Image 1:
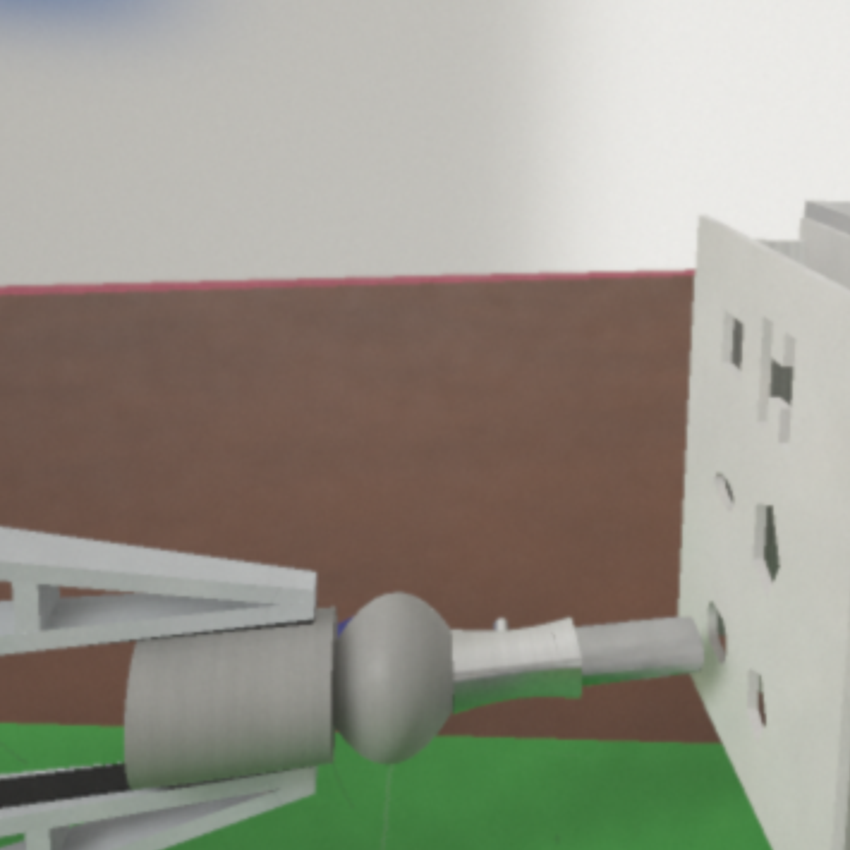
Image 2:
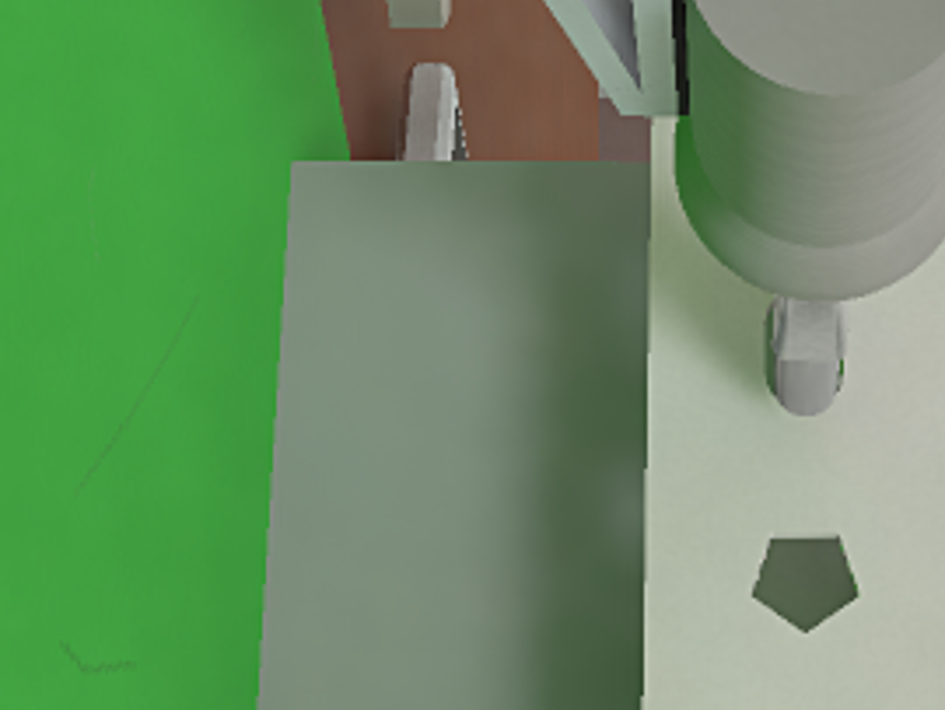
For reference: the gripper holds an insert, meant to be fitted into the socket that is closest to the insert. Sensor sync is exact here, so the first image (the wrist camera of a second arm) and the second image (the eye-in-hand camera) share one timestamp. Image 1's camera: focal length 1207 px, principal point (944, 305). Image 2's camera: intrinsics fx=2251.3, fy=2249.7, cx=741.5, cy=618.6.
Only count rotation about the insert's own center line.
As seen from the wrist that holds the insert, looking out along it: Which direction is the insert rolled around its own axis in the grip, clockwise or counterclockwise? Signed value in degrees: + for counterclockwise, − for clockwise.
-2.8

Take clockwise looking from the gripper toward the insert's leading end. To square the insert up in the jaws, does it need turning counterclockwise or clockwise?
Counterclockwise

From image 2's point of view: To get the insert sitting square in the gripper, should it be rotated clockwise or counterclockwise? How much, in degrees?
2.8° counterclockwise

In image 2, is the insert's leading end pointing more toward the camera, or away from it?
Away
